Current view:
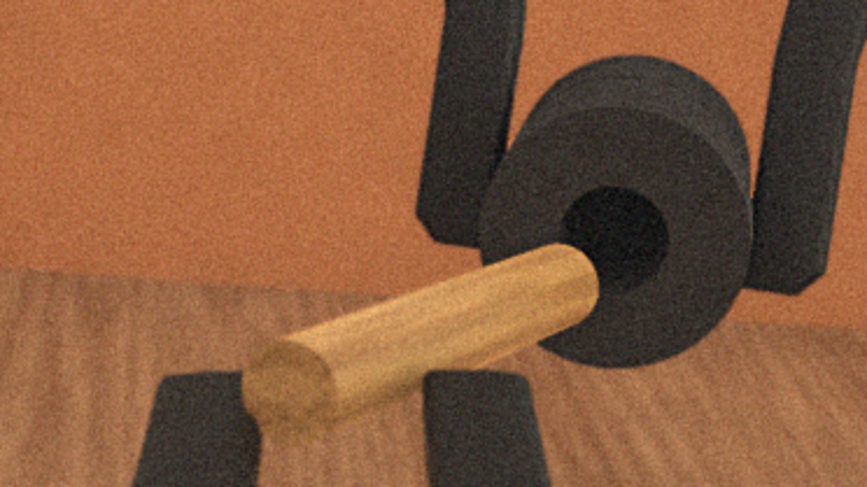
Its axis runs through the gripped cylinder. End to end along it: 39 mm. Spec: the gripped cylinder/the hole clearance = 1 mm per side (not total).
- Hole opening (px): [612, 240]
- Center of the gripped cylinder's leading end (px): [559, 285]
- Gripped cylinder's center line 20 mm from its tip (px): [439, 333]
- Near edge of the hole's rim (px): [628, 188]
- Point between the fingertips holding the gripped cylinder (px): [344, 392]
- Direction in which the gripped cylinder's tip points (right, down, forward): [0.46, -0.14, 0.87]
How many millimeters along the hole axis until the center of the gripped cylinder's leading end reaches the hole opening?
Unclear from nearly end-on: roughly 0 to 6 mm. A side view would help.
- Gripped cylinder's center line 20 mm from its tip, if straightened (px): [529, 372]
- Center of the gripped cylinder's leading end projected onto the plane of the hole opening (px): [560, 281]
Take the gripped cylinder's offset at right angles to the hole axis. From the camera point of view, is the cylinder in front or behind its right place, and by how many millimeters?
Behind, 4.0 mm
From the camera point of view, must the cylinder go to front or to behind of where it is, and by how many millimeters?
To front, 4.0 mm
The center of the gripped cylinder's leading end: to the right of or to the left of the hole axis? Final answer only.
Left
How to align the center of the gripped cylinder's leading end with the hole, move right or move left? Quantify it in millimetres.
2.7 mm right
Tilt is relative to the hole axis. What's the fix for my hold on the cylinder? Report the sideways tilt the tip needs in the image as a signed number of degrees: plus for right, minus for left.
-17.8°
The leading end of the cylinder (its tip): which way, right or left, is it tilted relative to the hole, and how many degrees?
Right, 17.8°
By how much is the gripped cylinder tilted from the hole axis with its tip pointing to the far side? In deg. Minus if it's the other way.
1.2
